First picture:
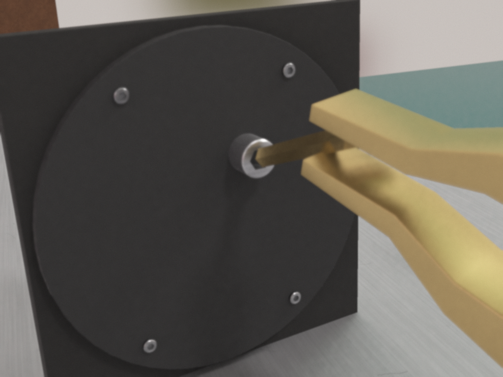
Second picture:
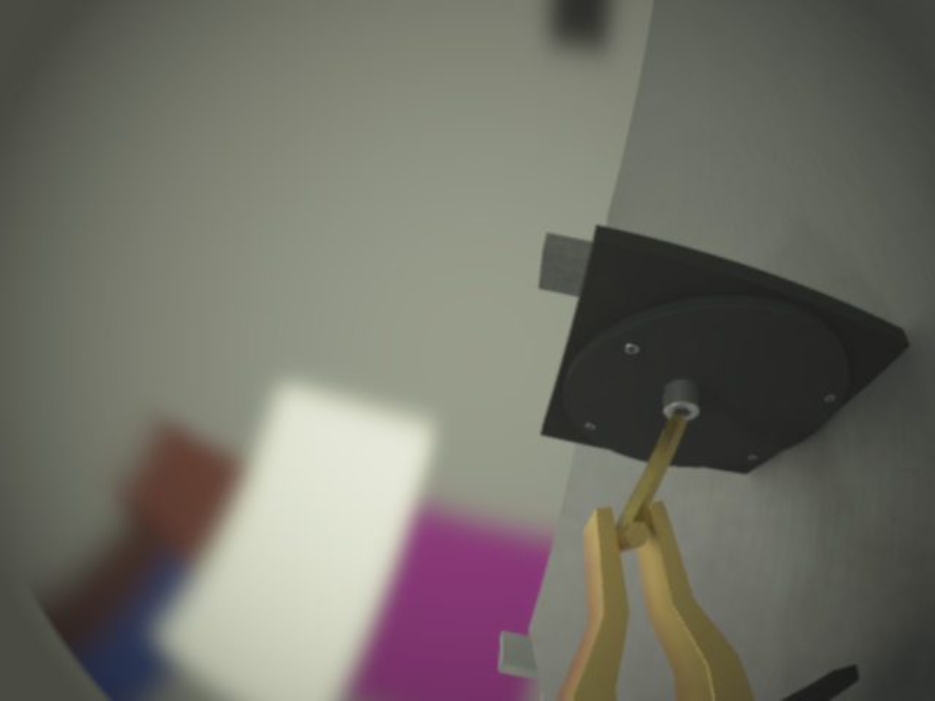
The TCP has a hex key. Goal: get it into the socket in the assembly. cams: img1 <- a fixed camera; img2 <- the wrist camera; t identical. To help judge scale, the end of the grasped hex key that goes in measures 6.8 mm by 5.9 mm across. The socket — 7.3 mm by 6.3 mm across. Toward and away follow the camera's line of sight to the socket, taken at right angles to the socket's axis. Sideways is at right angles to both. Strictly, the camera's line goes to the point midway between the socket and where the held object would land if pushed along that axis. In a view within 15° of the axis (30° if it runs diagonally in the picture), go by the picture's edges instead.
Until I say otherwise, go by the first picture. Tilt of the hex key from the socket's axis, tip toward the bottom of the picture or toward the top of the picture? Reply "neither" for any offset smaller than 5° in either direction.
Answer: down

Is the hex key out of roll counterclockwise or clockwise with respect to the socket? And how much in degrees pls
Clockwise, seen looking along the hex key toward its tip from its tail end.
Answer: 0°

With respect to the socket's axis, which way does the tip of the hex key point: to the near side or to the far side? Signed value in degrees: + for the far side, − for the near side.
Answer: +12

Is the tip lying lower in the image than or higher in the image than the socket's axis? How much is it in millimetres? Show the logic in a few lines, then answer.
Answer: Tip at [264, 157], socket at [260, 159]
Gap along the axis ≈ 2.7 mm
Pushed straight in, it lands at [260, 155]
Its miss has a component of 3.9 px toward the top of the picture
Scale that way ≈ 3.23 px/mm
Offset = 3.9 / 3.23 = 1.2 mm
Answer: 1.2 mm higher
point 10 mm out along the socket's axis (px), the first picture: [276, 167]
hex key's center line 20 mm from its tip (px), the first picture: [296, 149]
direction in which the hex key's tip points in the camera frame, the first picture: [-0.43, 0.07, 0.90]
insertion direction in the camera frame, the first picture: [-0.49, -0.28, 0.83]
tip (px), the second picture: [678, 418]
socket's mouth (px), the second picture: [681, 412]
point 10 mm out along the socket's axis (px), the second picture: [681, 439]
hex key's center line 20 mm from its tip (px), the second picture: [656, 468]
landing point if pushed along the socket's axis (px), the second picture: [678, 411]
